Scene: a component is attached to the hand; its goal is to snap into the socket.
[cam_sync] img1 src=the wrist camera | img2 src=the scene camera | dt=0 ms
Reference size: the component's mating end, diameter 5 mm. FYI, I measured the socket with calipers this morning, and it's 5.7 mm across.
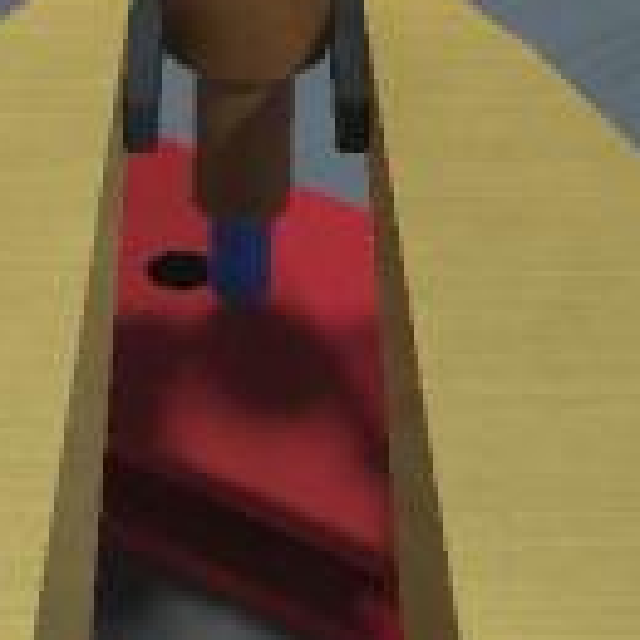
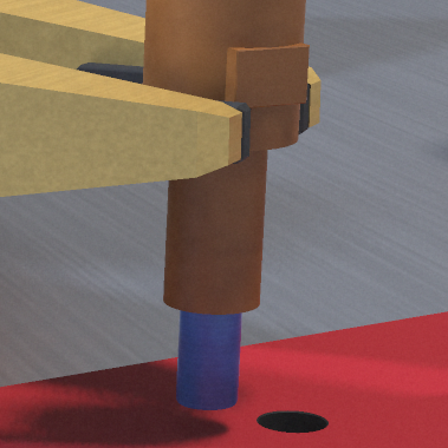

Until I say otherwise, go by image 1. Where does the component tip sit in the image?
(239, 287)
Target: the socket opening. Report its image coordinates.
(181, 270)
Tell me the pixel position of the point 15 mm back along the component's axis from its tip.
(243, 123)
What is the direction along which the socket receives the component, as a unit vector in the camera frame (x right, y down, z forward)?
[-0.02, 0.89, 0.46]
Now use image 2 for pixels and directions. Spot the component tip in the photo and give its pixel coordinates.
(206, 401)
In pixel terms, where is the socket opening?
(292, 421)
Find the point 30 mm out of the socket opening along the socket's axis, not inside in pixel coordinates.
(312, 62)
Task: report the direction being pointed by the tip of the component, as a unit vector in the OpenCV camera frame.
[-0.07, 0.98, 0.21]
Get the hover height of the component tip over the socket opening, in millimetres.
2.3
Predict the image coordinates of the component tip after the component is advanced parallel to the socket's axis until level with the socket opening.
(205, 428)
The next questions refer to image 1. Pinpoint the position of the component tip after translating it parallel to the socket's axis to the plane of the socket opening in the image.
(238, 311)
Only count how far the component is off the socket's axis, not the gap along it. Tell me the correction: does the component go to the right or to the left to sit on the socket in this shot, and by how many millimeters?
To the left, 4.8 millimeters
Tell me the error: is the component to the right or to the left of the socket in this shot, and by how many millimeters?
To the right, 4.8 millimeters
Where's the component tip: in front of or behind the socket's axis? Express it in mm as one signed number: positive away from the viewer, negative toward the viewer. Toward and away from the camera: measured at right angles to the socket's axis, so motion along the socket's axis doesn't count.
-5.9
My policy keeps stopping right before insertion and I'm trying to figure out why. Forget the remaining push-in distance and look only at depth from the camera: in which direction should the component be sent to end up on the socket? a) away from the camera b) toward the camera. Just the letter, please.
a
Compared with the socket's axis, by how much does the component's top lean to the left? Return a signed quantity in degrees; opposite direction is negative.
0.0
